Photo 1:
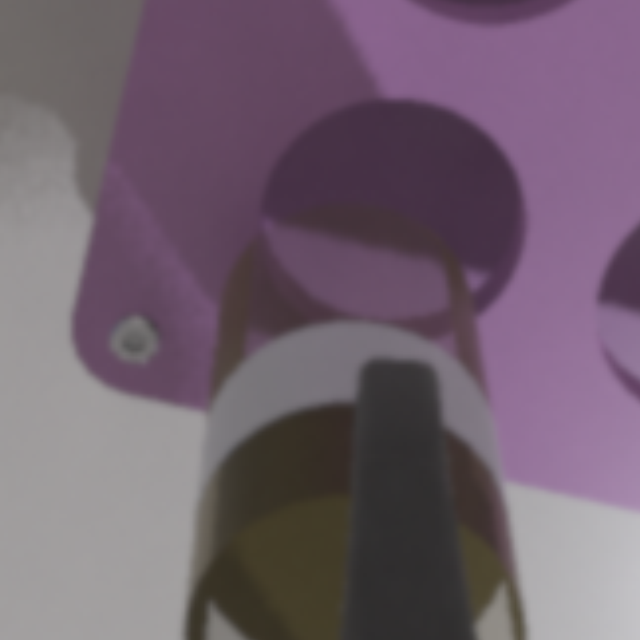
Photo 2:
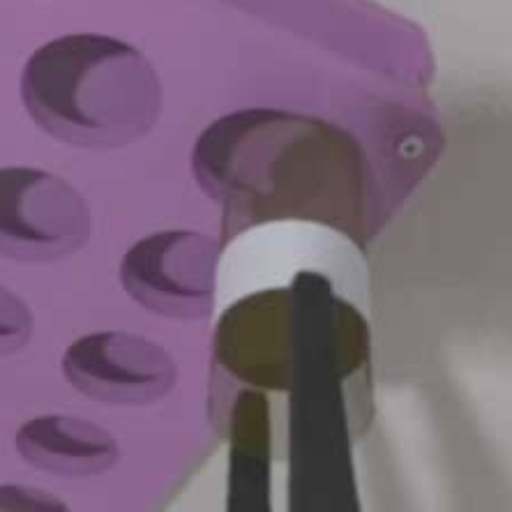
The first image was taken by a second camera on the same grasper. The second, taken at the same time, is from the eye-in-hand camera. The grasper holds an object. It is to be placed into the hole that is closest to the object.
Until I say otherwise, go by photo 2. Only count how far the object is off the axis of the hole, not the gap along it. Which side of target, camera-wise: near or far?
Near.
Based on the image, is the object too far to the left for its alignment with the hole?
No
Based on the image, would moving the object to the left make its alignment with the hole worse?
No
